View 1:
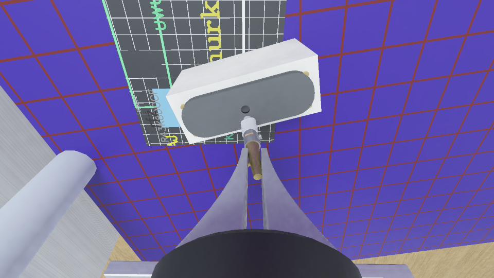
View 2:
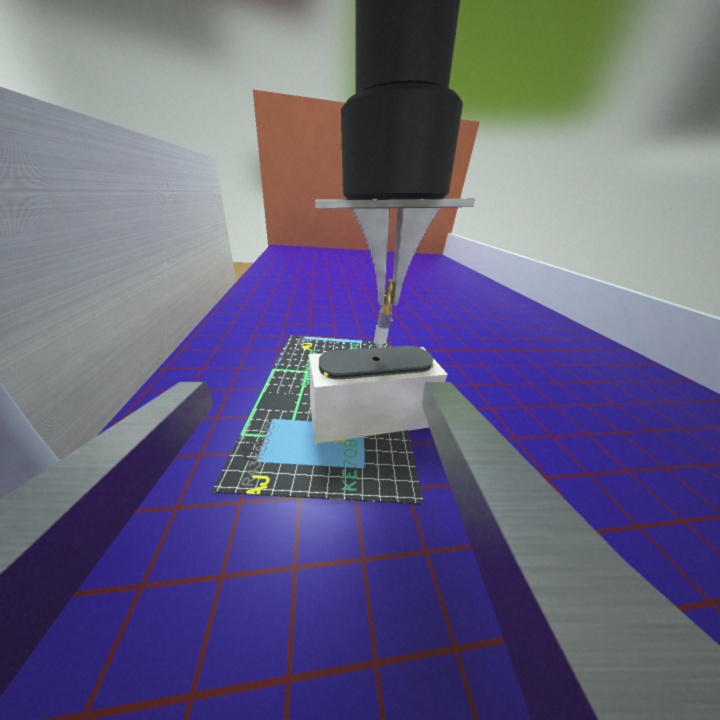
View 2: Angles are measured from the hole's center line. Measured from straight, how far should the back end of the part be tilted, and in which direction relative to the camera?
2°, away from the camera

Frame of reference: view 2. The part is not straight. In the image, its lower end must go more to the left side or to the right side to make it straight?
right
